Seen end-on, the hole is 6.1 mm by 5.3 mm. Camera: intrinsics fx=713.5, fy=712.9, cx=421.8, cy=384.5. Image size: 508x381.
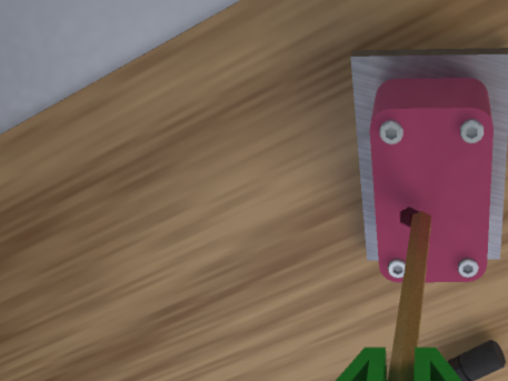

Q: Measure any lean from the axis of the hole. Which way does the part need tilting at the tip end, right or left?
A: Left
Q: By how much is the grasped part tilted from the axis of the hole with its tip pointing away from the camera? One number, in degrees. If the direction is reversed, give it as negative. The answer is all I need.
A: -0.3
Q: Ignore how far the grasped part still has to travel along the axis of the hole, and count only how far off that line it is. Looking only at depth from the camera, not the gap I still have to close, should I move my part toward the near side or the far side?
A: Toward the far side.
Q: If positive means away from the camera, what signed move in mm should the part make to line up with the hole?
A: +1 mm
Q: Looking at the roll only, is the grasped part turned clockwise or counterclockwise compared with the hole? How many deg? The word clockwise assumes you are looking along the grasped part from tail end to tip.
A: 1.2 degrees clockwise
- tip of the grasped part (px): (421, 219)
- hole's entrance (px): (409, 217)
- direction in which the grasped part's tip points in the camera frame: [0.06, -0.66, 0.75]
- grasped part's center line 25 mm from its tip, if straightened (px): (420, 270)
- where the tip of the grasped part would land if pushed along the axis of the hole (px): (422, 213)
